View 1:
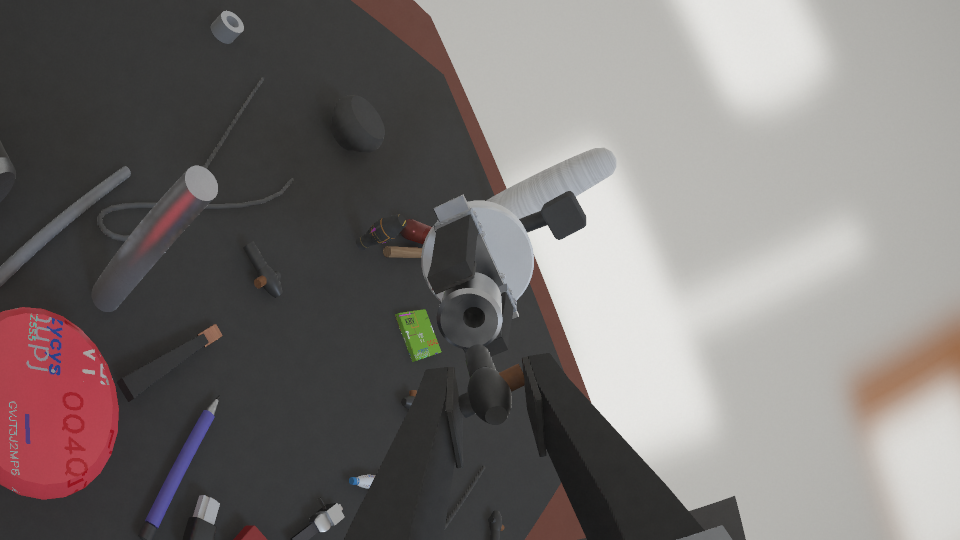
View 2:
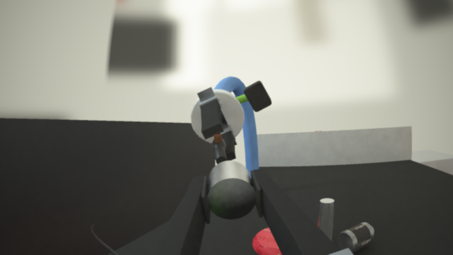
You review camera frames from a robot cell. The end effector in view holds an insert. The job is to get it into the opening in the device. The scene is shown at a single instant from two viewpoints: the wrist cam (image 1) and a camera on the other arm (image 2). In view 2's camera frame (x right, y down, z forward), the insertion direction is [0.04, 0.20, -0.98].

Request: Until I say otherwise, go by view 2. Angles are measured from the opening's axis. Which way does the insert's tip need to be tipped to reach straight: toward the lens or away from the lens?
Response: Toward the lens, by 8.9°.
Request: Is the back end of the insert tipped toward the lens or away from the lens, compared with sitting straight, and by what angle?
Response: Toward the lens, 8.9°
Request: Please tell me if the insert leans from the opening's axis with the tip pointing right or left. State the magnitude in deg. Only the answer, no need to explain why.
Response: Right, 3.1°
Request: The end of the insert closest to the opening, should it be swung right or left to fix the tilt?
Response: It should be swung left.
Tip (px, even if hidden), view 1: (477, 355)
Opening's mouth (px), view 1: (474, 317)
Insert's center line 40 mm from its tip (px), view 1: (492, 404)
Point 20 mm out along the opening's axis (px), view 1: (471, 333)
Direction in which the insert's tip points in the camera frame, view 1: [-0.13, -0.22, 0.97]
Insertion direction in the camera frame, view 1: [0.03, -0.24, 0.97]
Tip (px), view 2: (221, 161)
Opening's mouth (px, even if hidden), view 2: (229, 175)
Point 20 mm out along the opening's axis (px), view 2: (228, 165)
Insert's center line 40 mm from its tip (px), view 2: (218, 142)
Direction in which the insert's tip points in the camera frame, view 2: [0.11, 0.35, -0.93]
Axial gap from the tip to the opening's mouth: 31 mm
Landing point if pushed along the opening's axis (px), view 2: (222, 175)
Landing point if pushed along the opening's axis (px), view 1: (479, 327)
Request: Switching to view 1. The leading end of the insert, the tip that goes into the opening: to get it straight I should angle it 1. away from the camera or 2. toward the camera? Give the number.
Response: 2
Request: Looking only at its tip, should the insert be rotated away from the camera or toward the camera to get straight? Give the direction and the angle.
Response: Toward the camera, 2.1°
